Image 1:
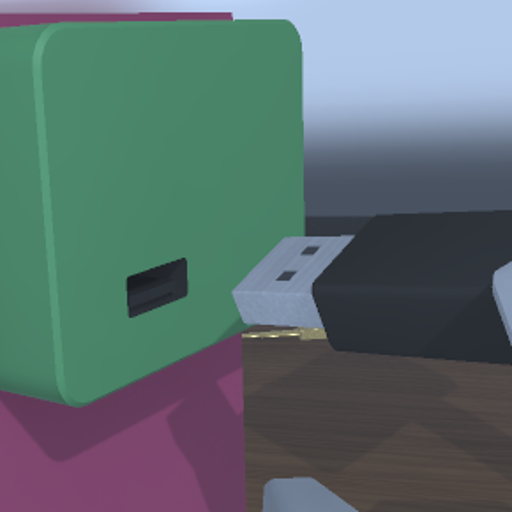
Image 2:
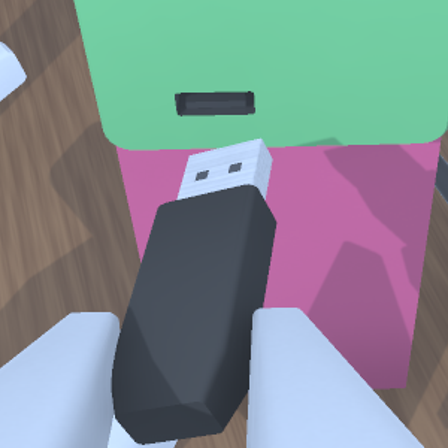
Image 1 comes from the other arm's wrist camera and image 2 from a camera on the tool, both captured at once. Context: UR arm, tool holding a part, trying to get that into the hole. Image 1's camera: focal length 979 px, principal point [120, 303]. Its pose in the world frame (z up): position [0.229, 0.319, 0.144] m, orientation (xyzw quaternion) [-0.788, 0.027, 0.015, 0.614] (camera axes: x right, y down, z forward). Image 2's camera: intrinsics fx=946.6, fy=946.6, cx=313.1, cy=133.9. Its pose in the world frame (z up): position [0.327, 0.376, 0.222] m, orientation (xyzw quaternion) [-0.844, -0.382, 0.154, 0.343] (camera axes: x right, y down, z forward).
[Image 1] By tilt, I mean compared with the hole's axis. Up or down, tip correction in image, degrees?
Up 4°

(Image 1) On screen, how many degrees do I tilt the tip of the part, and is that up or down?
4°, up

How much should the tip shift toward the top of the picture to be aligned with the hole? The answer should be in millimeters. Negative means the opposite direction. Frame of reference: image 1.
-2.3

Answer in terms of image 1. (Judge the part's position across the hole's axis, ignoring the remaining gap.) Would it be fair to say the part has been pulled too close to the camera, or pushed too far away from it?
pushed

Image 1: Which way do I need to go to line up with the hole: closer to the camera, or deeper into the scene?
Closer to the camera.

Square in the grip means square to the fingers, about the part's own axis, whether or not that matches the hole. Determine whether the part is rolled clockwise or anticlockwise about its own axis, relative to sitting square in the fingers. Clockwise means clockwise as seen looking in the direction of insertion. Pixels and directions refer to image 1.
Anticlockwise

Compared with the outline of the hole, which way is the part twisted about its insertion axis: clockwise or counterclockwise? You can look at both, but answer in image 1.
It's twisted counterclockwise.

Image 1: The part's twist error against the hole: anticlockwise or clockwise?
The twist error is anticlockwise.

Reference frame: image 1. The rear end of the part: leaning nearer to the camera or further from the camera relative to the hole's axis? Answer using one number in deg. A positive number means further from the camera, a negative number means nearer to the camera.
-8

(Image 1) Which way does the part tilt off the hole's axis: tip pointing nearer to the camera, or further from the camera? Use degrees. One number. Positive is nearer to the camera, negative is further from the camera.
-8

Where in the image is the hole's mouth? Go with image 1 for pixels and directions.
[158, 286]

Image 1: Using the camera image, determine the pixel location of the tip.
[263, 279]

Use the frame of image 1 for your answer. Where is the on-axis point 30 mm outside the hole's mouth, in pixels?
[391, 314]

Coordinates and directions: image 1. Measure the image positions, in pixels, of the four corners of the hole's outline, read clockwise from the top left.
[125, 277], [186, 256], [188, 295], [128, 319]

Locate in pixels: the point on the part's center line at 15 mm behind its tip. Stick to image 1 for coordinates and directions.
[377, 281]

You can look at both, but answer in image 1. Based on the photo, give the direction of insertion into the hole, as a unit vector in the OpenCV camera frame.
[-0.79, -0.11, 0.61]

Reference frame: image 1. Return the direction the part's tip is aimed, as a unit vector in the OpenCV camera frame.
[-0.70, -0.03, 0.72]

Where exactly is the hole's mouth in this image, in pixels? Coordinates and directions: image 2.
[215, 103]

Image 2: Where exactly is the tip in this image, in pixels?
[230, 156]

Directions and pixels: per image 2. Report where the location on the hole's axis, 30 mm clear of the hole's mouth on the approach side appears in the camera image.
[207, 254]

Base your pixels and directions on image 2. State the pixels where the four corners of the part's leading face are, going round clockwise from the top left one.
[188, 154], [261, 136], [273, 159], [201, 176]

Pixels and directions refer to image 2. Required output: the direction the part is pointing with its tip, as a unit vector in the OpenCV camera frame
[0.09, -0.64, 0.76]

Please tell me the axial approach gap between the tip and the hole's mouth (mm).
13.1

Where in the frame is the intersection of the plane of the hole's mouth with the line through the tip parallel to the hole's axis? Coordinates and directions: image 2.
[233, 96]

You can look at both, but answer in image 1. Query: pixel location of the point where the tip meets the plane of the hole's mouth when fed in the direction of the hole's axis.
[171, 269]

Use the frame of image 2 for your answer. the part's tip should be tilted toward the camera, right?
yes

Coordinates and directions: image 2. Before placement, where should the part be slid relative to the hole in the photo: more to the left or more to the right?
It should be slid more to the left.

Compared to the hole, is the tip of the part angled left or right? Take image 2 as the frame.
Right.
